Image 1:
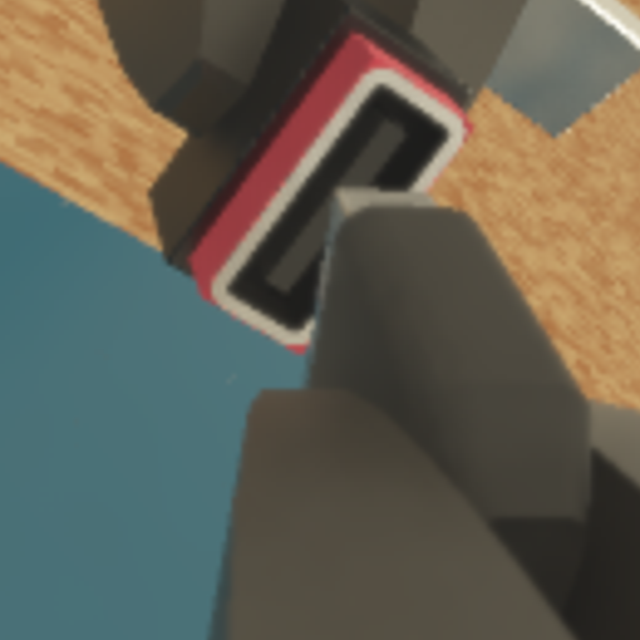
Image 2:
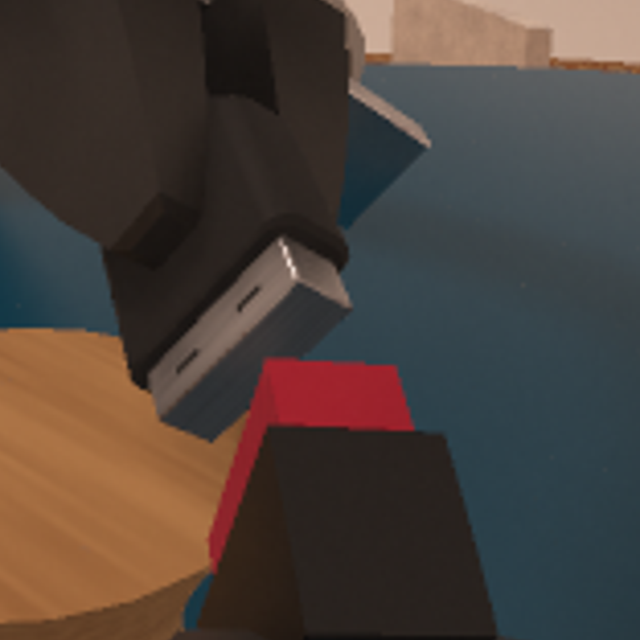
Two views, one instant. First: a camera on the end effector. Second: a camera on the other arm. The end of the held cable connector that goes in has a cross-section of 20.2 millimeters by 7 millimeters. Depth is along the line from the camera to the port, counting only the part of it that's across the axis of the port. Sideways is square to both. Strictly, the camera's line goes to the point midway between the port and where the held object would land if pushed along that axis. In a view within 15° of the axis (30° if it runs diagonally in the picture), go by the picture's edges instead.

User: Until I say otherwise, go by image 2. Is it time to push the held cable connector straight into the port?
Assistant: Not yet. Swing the held cable connector's tail end 4.2 degrees to the right and 2.1 degrees nearer to the camera, pivoting on its tip. Turn it 29.3 degrees clockwise, as seen from its tail end. Move the held cable connector 1.8 mm to the right and 2.4 mm nearer to the camera. Then slide it straight in.

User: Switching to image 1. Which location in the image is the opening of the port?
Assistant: [337, 211]

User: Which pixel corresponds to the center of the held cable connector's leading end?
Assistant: [359, 318]

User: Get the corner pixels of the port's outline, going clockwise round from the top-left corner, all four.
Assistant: [378, 79], [454, 131], [297, 336], [222, 291]

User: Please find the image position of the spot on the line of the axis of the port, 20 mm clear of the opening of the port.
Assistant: [401, 328]

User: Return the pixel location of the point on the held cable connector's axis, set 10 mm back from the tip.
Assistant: [394, 398]

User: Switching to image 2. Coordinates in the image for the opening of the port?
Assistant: [294, 458]

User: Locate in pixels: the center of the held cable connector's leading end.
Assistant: [253, 367]

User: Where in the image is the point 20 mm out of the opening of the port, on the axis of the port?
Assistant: [256, 287]

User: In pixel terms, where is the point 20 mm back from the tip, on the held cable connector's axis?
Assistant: [207, 229]

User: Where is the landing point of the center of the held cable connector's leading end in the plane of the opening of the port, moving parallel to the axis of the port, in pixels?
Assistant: [276, 480]

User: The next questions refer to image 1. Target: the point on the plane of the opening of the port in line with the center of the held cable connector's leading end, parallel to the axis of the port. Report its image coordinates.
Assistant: [324, 246]

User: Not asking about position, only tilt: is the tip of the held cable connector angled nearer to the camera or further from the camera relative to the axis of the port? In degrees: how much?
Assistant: nearer, 4.4 degrees

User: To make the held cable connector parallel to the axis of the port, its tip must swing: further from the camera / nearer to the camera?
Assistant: further

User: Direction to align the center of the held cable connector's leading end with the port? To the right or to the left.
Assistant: right

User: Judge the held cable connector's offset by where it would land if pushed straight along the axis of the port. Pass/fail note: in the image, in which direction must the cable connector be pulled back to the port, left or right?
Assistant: Right
